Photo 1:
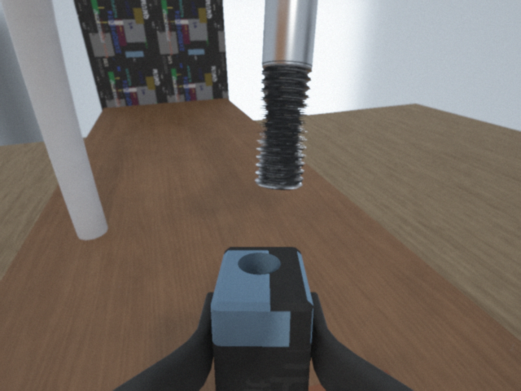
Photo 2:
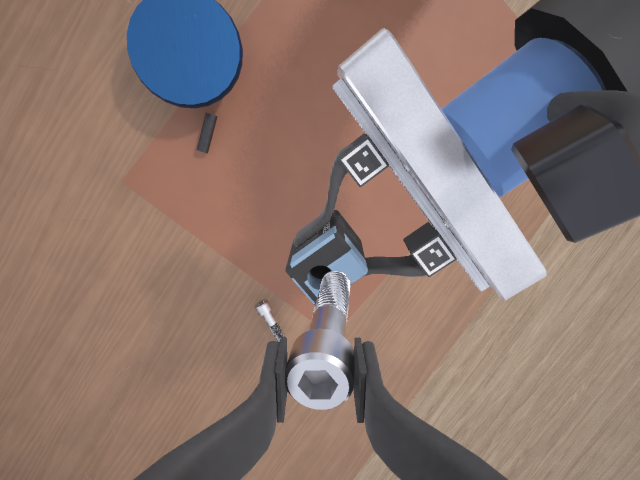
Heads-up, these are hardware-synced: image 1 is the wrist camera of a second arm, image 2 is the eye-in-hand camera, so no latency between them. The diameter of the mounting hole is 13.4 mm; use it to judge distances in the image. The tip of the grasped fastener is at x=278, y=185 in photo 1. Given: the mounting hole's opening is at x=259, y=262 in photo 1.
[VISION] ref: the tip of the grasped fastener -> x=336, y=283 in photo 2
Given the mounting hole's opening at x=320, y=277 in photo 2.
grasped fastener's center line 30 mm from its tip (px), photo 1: x=287, y=54
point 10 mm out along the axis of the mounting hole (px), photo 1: x=259, y=233
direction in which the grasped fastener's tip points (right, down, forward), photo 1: [-0.05, 0.98, 0.21]
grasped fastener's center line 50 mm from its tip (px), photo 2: x=321, y=364
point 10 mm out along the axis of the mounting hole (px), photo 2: x=320, y=287
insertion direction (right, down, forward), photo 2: [0.03, -0.33, 0.94]
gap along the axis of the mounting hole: 29 mm
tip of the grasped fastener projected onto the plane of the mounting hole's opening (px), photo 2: x=335, y=256
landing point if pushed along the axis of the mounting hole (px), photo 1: x=276, y=286
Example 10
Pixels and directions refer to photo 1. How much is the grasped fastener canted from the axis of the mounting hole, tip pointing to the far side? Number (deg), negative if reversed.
-5
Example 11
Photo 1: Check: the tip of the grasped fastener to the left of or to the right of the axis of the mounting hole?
right
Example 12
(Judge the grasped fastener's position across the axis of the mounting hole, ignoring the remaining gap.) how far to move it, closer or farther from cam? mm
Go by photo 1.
farther, 12 mm
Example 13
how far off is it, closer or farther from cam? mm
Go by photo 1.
closer, 12 mm
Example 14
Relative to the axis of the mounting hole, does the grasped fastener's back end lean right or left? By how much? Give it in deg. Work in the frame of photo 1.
right, 3°
